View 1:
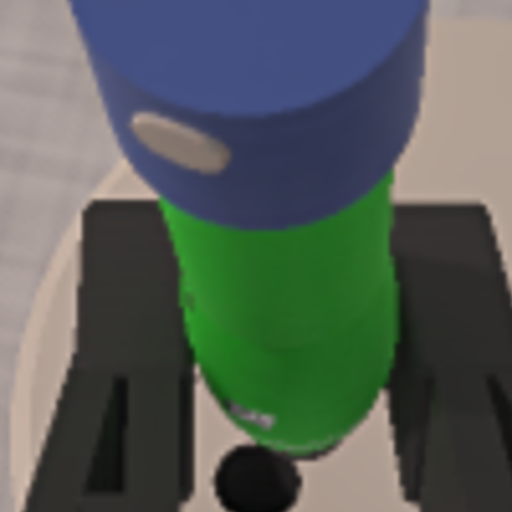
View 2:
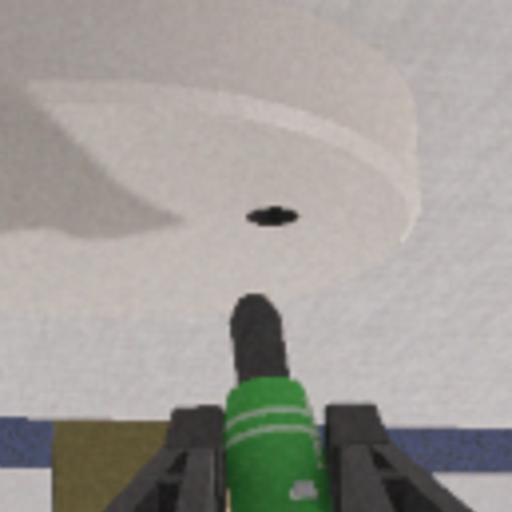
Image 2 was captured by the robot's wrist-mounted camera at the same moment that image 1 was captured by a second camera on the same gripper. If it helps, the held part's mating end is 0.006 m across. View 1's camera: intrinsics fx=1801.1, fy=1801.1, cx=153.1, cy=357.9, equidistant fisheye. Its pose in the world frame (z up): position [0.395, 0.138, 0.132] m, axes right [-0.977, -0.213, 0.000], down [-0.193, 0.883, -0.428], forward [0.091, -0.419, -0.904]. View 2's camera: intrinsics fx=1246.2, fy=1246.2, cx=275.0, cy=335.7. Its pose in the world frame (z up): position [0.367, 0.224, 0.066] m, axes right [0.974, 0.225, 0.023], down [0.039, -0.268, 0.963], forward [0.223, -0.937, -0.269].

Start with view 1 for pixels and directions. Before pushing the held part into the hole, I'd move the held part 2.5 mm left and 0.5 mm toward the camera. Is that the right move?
No. Tilt the held part's rear end 4 degrees right and 11 degrees away from the camera, pivoting on its leading end. Then make that move, and push it straight in.
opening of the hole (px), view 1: (257, 482)
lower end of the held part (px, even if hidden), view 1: (304, 424)
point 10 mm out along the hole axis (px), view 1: (265, 426)
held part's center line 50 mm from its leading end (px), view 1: (271, 144)
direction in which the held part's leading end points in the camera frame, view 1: [0.11, 0.25, 0.96]
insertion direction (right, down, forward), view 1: [0.00, 0.43, 0.90]
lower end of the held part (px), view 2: (252, 300)
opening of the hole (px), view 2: (272, 216)
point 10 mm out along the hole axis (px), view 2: (274, 298)
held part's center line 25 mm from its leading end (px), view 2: (281, 507)
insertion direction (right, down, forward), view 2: [-0.02, -0.96, 0.27]
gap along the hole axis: 10.2 mm
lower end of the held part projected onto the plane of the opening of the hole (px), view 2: (250, 217)
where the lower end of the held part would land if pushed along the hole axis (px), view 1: (293, 481)
